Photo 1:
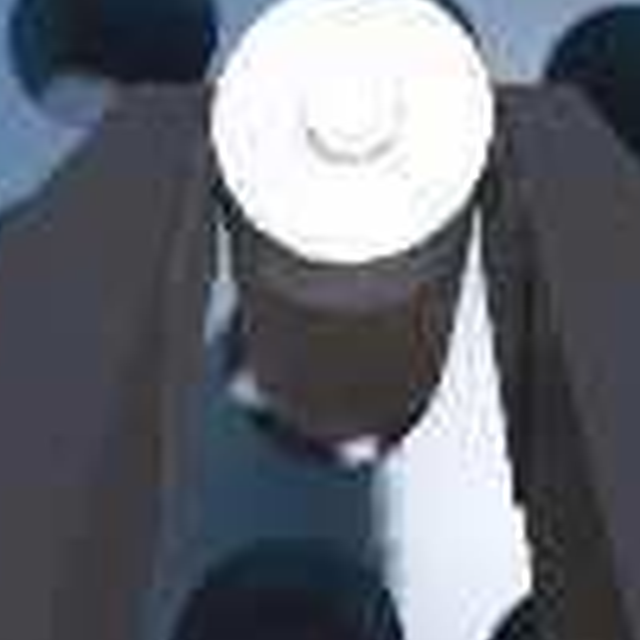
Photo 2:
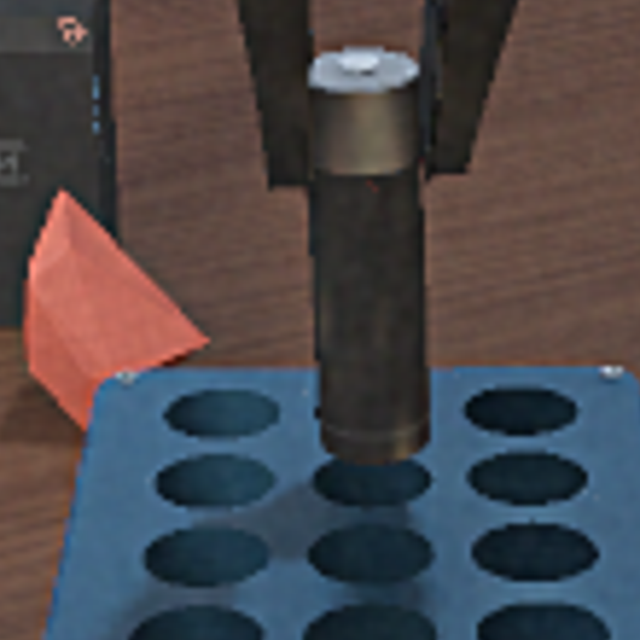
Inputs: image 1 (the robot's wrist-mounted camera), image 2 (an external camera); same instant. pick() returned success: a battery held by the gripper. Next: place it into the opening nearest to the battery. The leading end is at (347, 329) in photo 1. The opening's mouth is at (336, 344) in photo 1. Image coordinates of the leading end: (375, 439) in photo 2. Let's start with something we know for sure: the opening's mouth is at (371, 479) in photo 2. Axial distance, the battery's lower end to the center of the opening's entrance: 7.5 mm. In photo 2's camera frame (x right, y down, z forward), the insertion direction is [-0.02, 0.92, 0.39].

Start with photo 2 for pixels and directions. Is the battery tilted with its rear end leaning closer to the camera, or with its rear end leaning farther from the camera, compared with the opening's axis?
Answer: Closer
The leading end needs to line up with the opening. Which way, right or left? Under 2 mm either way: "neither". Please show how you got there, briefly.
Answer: Leading end at (375, 439), opening at (371, 479)
Gap along the axis ≈ 7.5 mm
Pushed straight in, it lands at (376, 480)
Its miss has a component of 4.7 px right
Scale that way ≈ 6.08 px/mm
Offset = 4.7 / 6.08 = 0.8 mm
=> neither
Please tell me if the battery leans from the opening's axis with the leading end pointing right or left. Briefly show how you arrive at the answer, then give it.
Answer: Leading end at (375, 439)
50 mm back along its center line: (363, 158)
If it were straight, that would be at (373, 153)
The difference has a component of 10.2 px left
At about 6.39 px/mm, that's 10.2 / 6.39 = 1.6 mm
Its rear end leans asin(1.6 / 50) = 2° that way, so its leading end points right
=> Right
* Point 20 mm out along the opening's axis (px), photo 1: (345, 285)
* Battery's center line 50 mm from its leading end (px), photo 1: (351, 176)
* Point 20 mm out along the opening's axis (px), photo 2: (370, 369)
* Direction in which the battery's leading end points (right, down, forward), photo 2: [0.01, 0.90, 0.43]
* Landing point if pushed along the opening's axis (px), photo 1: (344, 349)
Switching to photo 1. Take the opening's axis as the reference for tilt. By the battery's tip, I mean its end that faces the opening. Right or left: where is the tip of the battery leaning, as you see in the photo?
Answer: right
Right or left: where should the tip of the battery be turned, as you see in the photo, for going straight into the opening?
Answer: left
